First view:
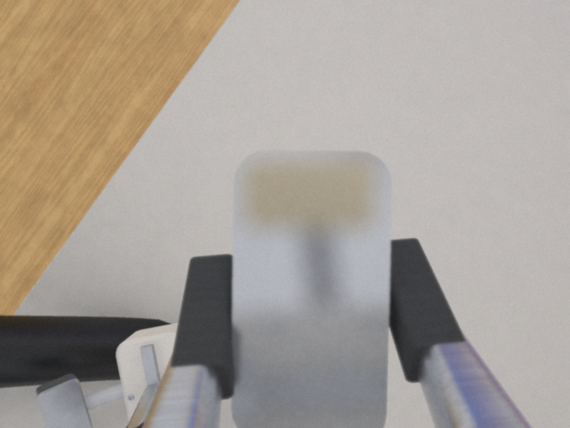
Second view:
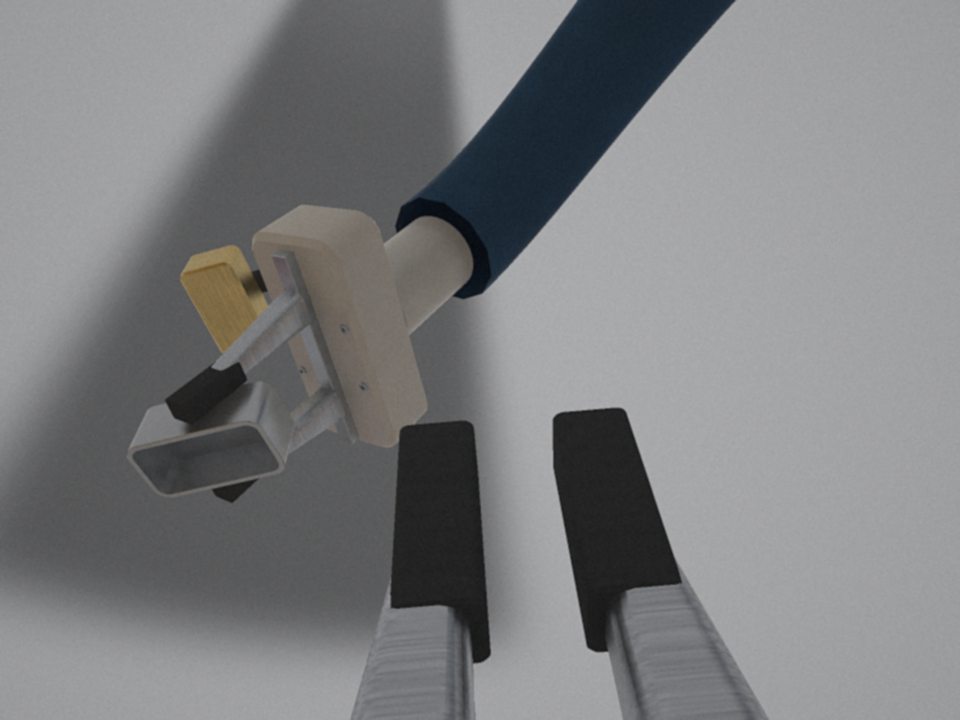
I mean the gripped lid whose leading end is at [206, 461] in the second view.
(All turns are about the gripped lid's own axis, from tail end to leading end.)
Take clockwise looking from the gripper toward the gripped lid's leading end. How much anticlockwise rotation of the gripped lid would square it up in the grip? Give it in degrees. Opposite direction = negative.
6
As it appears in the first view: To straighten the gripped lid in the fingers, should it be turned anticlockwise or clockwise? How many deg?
6 deg anticlockwise
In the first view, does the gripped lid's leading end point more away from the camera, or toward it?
Away
